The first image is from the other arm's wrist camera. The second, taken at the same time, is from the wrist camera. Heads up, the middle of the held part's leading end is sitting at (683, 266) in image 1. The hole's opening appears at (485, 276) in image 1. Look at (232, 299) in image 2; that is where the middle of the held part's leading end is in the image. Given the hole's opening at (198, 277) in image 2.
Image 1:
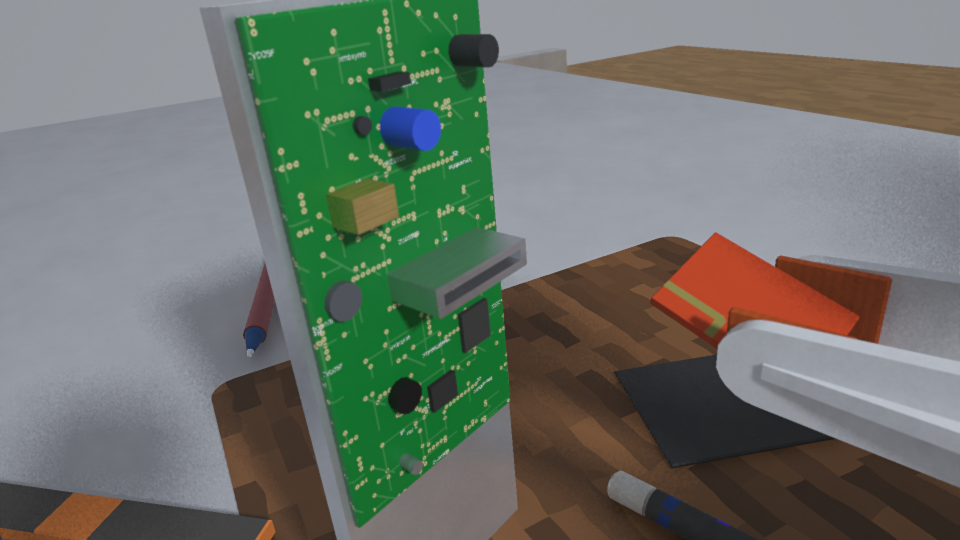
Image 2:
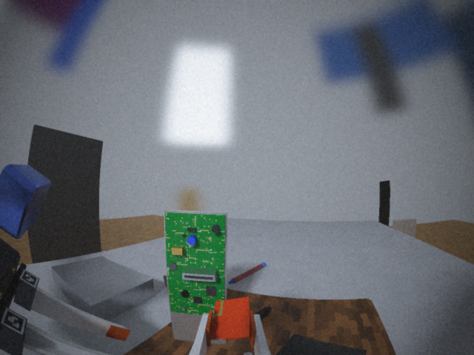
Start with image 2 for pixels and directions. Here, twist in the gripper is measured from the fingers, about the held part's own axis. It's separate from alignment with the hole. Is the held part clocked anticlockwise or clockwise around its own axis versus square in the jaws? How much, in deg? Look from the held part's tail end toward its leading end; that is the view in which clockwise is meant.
anticlockwise, 17°
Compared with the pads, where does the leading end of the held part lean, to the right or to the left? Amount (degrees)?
right, 2°
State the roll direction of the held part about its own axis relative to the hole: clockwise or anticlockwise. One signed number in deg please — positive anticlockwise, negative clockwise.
17
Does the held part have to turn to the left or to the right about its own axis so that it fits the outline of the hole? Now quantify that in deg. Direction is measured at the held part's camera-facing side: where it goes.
right, 17°
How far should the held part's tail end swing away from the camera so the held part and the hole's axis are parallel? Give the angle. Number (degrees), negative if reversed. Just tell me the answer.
-21
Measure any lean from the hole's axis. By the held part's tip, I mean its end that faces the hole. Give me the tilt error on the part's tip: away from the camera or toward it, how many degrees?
Toward the camera, 21°
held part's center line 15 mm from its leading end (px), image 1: (748, 307)
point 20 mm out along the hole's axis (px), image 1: (566, 300)
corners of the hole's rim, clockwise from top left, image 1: (444, 295), (520, 249), (521, 259), (445, 306)
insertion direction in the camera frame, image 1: [-0.76, -0.22, 0.61]
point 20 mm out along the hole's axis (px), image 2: (194, 288)
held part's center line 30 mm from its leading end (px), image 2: (230, 336)
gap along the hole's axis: 29.9 mm
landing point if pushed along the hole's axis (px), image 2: (232, 281)
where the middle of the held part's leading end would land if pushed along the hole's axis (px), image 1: (563, 238)
